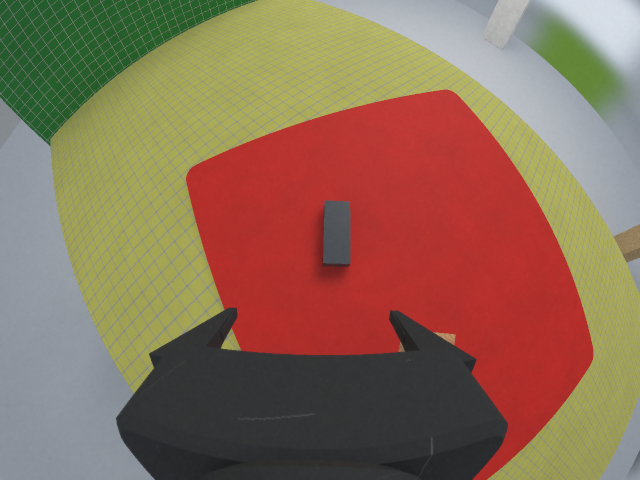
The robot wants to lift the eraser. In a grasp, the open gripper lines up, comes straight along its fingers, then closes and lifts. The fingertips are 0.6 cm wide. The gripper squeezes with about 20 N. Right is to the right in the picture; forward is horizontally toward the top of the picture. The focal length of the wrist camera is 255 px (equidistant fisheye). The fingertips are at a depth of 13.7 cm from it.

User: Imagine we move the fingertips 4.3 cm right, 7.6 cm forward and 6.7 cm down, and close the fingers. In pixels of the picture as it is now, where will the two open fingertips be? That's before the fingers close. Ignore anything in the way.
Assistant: [313, 228] and [408, 230]

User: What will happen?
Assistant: It's held firmly, and lifts cleanly.
